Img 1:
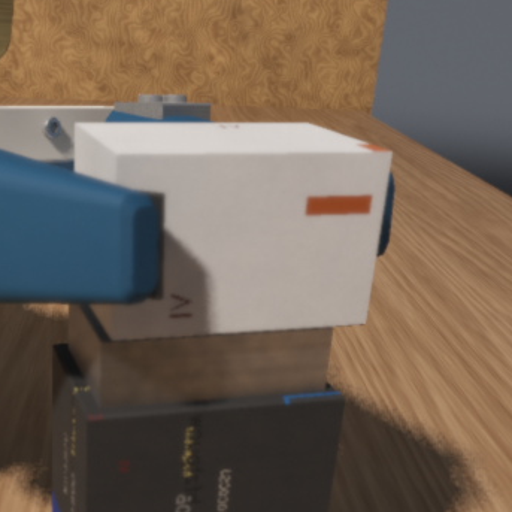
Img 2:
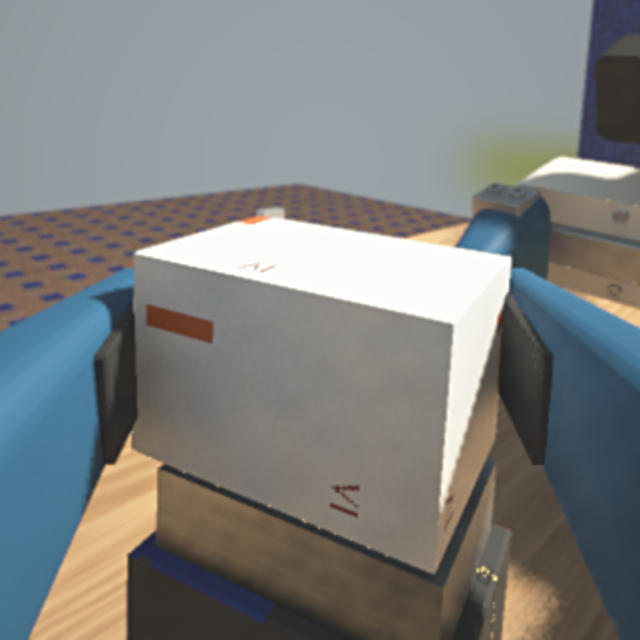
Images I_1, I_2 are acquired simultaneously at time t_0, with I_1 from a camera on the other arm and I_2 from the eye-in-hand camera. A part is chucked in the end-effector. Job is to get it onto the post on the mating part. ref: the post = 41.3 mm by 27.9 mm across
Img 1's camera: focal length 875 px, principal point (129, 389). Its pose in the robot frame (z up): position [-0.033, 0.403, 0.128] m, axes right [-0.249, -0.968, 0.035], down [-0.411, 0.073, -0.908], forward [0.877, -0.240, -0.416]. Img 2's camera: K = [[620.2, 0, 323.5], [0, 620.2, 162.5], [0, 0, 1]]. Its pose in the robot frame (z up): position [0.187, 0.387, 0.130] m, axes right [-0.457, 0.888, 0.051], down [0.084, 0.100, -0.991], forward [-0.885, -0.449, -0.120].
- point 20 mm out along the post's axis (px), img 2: (340, 332)
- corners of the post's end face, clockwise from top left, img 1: (68, 289), (270, 280), (333, 328), (101, 342)
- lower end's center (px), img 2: (320, 445)
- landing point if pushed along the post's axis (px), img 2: (320, 454)
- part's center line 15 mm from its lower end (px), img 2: (325, 349)

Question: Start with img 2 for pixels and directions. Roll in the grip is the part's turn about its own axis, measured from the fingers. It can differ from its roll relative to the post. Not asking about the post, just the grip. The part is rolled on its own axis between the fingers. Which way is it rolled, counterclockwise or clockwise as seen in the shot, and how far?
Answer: Clockwise, 27.2°

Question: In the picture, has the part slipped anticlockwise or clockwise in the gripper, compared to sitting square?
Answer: clockwise

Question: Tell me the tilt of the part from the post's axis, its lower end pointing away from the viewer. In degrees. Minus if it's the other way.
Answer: 0.0
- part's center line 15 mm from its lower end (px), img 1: (218, 220)

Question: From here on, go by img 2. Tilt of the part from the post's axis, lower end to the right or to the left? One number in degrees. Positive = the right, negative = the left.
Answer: 0.0
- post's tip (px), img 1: (195, 308)
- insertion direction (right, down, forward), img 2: [-0.05, 0.99, 0.12]
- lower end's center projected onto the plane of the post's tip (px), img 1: (211, 309)
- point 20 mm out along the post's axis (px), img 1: (202, 198)
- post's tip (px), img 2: (332, 463)

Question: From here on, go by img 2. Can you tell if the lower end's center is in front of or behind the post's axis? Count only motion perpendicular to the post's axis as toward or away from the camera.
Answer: behind

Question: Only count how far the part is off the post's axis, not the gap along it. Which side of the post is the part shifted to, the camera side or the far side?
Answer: The far side, 2.2 mm.
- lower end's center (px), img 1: (211, 302)

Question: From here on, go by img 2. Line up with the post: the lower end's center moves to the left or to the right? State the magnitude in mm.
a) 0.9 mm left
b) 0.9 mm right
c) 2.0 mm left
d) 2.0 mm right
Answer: d

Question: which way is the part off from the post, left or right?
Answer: left
